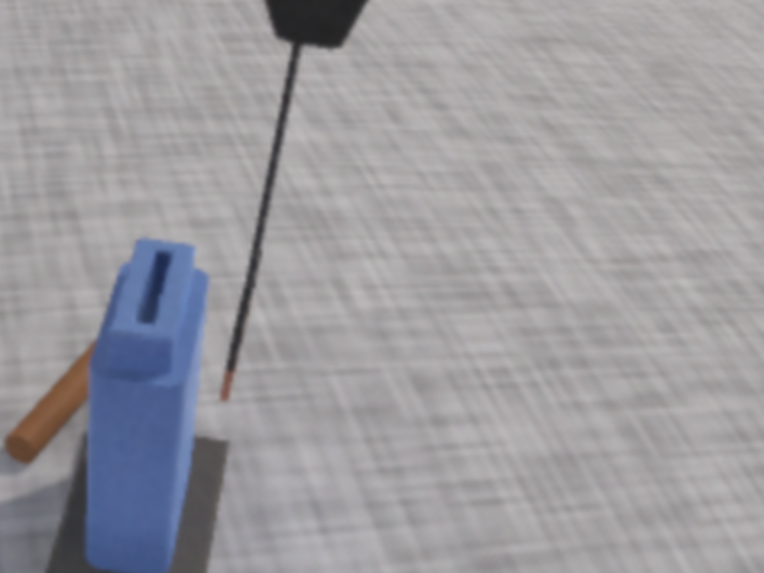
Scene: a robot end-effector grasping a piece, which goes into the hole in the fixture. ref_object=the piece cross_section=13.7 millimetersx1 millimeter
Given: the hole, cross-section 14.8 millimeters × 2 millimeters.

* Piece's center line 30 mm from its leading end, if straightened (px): (263, 108)
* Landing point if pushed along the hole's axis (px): (232, 367)
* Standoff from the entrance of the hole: 1.1 mm
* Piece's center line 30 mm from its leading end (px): (284, 114)
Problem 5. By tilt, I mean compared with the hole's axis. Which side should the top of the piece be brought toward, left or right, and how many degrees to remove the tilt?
Left, 4°
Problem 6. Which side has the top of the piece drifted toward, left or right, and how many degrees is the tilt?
Right, 4°
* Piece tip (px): (233, 359)
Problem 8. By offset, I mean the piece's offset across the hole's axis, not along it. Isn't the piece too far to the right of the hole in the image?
Yes
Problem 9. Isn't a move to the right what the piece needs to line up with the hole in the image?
No
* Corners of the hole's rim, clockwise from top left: (155, 249), (171, 251), (152, 322), (135, 320)
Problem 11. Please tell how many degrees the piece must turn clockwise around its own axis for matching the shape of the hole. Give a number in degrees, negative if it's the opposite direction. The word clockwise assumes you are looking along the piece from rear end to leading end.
-3
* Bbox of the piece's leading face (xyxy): [218, 321, 247, 402]
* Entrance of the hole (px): (154, 284)
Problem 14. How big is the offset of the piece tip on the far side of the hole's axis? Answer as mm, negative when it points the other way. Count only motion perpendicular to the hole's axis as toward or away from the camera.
-14.1
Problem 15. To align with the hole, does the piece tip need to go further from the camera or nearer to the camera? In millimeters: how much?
Further, 14.1 mm
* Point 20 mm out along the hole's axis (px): (163, 133)
